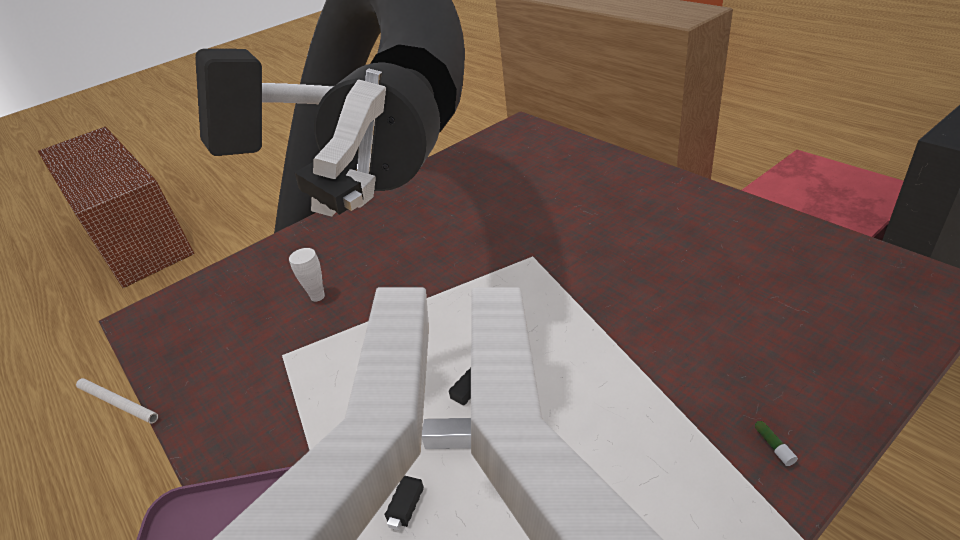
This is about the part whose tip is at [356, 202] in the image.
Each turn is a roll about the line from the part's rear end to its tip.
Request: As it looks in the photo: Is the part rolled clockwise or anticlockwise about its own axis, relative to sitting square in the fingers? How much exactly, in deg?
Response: 15 degrees anticlockwise
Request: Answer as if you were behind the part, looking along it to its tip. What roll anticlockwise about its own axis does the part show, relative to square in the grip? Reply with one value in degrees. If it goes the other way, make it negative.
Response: -15
